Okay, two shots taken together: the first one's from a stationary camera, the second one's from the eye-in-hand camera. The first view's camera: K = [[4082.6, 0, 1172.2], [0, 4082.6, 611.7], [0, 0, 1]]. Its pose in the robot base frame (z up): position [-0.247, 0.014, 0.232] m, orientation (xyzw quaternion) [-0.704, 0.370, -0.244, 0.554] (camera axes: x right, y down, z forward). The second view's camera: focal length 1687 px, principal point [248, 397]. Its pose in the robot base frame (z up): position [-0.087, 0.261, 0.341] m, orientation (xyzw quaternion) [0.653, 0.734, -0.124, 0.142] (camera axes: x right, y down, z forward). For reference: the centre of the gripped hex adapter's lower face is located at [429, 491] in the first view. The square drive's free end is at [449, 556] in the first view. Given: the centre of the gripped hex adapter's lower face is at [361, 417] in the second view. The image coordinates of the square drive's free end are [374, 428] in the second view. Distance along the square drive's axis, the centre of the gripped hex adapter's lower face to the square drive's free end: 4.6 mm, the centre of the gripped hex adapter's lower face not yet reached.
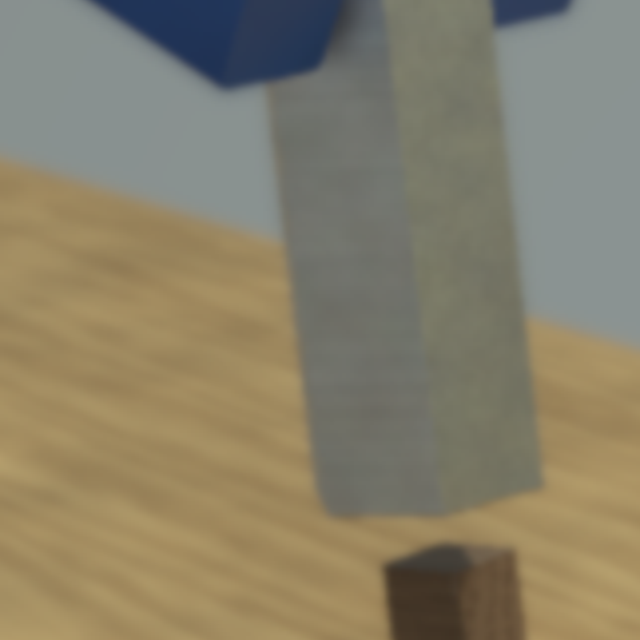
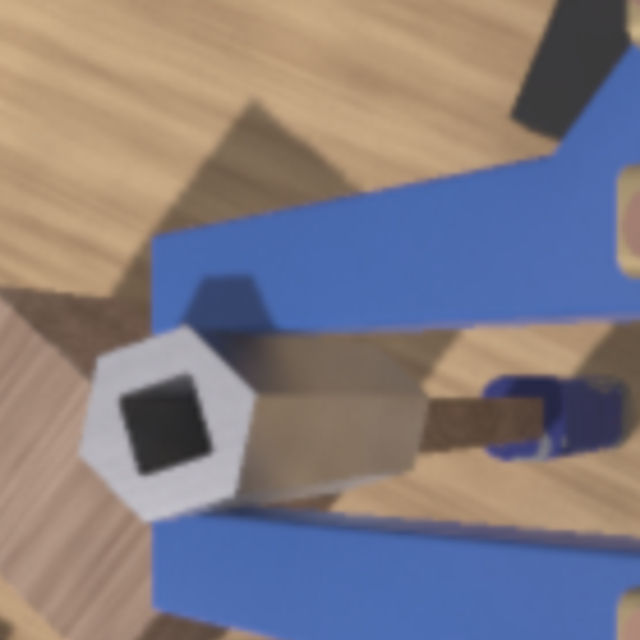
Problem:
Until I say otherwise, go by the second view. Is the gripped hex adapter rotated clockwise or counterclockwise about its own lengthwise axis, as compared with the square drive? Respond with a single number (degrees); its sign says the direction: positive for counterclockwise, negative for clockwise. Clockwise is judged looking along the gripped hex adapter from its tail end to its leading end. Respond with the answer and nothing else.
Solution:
17

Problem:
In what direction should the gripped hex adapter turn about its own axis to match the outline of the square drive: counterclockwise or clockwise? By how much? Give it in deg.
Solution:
clockwise, 17°
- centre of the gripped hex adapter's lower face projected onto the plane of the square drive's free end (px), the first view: [437, 561]
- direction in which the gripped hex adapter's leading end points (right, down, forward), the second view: [0.37, 0.00, 0.93]
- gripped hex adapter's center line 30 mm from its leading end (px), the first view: [373, 19]
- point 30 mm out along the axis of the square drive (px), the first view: [394, 90]
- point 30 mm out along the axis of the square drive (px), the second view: [274, 434]
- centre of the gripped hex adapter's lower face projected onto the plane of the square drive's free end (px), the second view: [374, 417]
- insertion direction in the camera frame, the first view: [0.07, 0.96, 0.27]
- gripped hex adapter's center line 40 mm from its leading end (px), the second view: [209, 423]

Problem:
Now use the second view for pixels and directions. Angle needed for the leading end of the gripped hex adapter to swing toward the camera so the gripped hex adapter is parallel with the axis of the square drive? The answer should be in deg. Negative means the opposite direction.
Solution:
0

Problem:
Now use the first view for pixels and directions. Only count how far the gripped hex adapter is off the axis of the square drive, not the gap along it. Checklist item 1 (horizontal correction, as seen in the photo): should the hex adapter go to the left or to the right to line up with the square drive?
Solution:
Right

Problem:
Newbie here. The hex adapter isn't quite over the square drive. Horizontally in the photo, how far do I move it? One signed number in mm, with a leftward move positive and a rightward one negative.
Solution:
-0.8 mm
